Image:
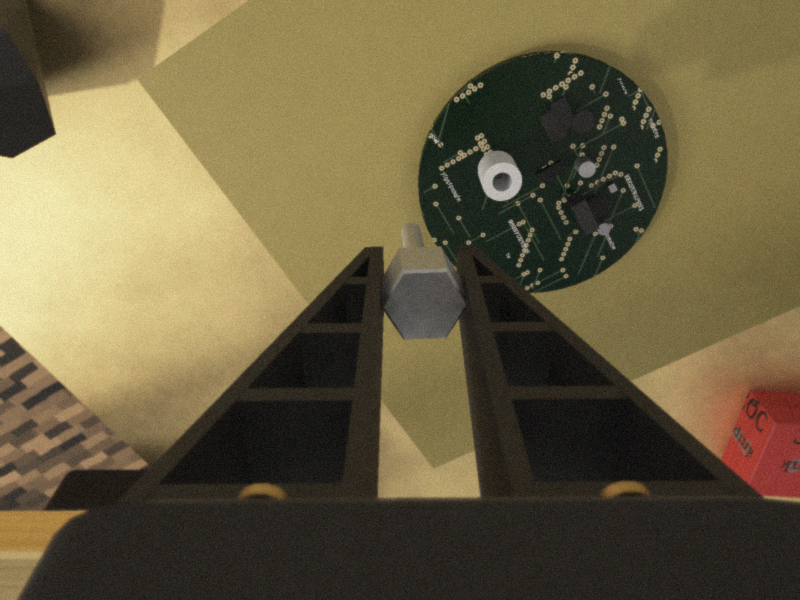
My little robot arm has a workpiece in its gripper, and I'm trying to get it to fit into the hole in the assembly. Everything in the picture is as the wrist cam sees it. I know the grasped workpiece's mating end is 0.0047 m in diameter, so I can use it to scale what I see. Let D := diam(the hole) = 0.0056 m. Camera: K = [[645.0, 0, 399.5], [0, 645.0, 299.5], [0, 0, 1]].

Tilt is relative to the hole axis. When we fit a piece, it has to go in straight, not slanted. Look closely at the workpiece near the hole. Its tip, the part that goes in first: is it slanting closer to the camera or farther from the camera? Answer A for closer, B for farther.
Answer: B
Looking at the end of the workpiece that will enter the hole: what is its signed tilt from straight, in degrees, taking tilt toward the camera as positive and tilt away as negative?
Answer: -3°
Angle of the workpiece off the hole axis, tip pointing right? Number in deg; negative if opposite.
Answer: -4
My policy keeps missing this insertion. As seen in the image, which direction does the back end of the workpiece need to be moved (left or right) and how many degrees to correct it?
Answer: Left, 4 degrees
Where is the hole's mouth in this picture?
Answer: [502, 182]
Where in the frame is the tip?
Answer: [411, 231]
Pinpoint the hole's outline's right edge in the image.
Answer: [511, 179]
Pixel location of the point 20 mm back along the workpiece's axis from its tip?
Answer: [416, 261]
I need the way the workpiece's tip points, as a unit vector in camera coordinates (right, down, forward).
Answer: [-0.04, -0.42, 0.91]
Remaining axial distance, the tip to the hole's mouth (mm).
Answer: 31 mm
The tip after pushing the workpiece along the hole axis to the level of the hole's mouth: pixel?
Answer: [409, 190]
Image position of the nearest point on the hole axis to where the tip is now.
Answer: [519, 222]
